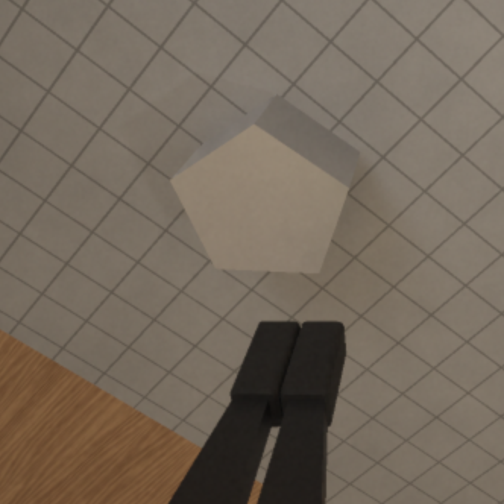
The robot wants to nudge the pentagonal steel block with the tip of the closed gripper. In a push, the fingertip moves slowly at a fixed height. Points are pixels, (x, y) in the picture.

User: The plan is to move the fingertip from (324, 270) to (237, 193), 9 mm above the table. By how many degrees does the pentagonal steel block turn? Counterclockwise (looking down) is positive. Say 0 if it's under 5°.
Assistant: -24
